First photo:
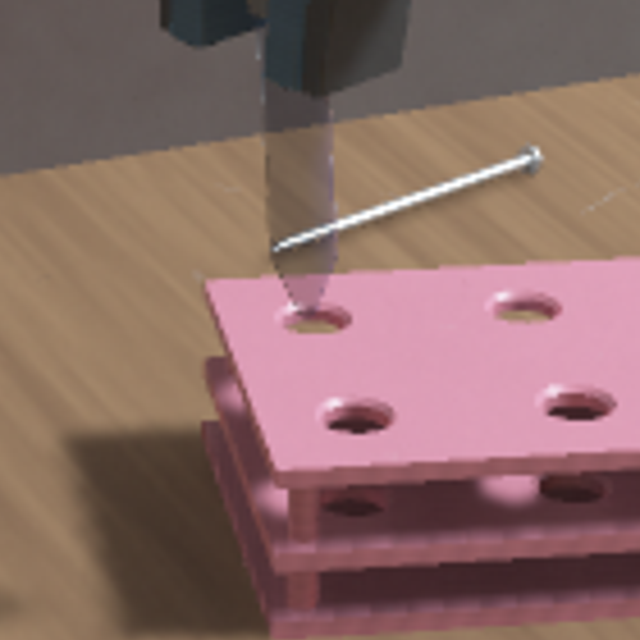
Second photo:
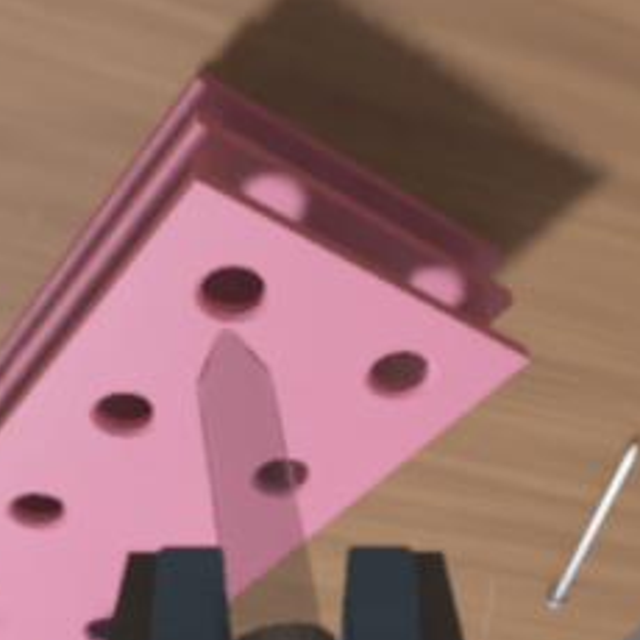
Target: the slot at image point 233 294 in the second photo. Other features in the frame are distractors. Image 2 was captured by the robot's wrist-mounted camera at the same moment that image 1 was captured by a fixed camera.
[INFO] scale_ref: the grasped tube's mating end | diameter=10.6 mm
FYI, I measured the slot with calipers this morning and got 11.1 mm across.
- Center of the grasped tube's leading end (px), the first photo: (306, 314)
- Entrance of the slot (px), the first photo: (355, 414)
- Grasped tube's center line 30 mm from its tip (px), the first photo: (297, 132)
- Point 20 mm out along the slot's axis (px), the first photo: (359, 302)
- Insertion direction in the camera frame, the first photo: [-0.01, 0.94, 0.33]
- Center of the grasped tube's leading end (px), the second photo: (226, 334)
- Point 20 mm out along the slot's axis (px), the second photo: (235, 384)
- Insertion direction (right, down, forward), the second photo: [-0.05, -0.77, 0.64]
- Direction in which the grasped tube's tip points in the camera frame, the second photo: [-0.15, -0.77, 0.62]
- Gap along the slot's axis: 22.5 mm
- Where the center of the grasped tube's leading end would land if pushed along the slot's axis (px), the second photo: (224, 232)
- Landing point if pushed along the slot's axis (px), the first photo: (303, 442)
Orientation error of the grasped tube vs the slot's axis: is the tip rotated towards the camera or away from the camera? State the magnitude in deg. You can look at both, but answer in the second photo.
0°
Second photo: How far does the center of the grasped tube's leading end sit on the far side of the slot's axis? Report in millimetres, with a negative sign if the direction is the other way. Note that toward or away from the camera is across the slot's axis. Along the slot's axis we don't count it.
-13.2
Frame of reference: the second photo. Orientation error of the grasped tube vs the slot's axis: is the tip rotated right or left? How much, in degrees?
Left, 6°
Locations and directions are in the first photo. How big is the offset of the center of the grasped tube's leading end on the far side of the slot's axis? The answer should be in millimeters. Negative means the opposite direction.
-10.4
